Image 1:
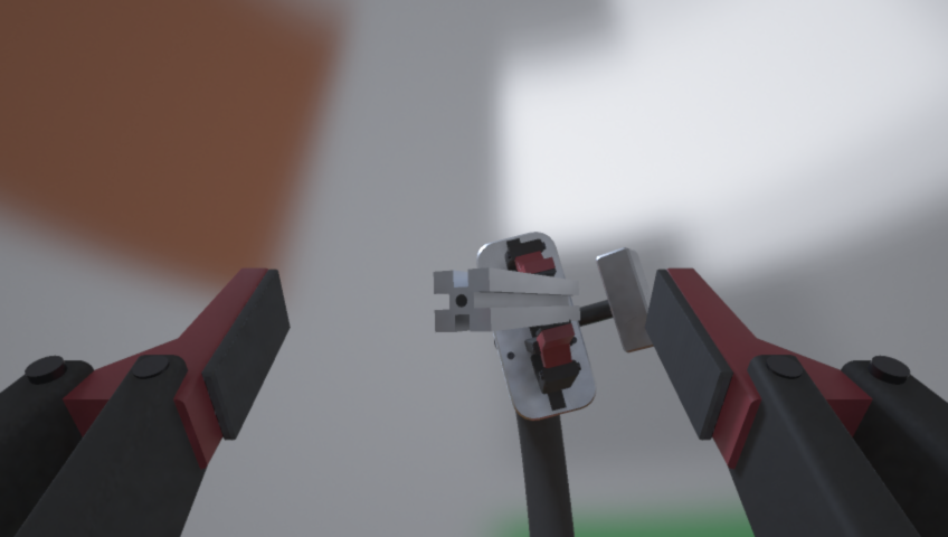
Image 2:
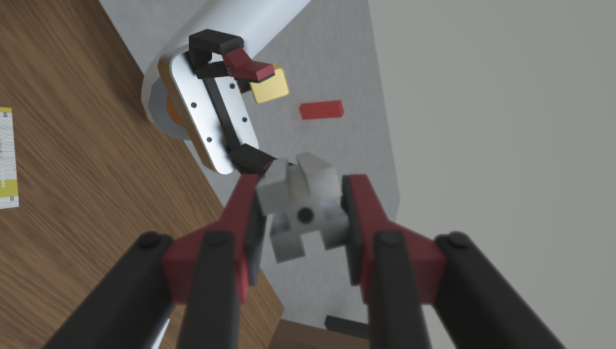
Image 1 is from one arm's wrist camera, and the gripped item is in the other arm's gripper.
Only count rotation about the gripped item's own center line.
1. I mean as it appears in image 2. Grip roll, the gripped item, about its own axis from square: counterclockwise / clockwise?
counterclockwise

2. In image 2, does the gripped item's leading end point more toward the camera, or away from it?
away

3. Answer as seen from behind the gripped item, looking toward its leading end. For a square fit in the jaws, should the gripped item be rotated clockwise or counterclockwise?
clockwise

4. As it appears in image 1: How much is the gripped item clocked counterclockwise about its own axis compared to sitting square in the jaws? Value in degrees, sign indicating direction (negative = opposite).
-14
